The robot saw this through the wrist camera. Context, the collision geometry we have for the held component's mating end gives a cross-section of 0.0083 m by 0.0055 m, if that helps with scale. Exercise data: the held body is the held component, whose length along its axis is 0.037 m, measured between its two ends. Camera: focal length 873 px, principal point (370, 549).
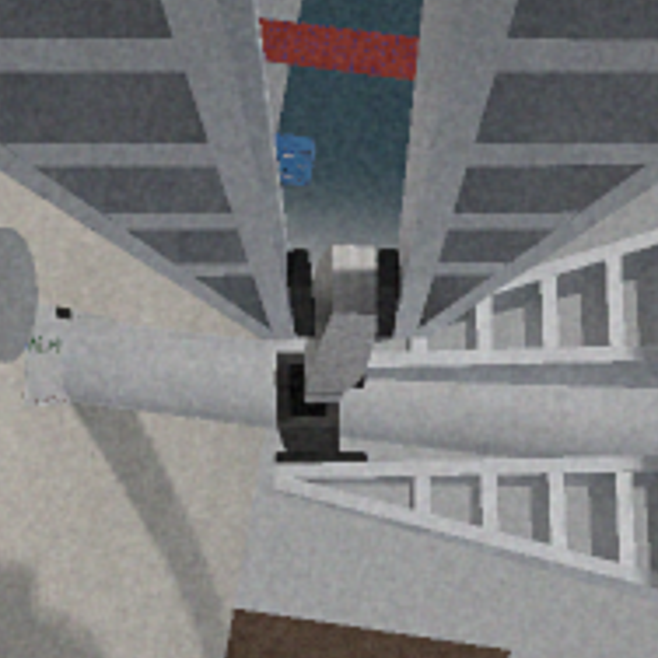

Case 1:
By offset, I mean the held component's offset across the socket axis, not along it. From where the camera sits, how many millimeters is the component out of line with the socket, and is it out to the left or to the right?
2.5 mm, to the right

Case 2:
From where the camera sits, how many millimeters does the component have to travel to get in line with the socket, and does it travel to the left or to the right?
2.5 mm, to the left

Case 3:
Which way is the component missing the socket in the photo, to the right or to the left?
It's missing it to the right.

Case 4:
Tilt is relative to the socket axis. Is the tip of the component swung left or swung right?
It's swung left.

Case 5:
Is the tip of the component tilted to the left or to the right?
The tip is tilted to the left.

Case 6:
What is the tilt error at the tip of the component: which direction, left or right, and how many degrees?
Left, 7.6°
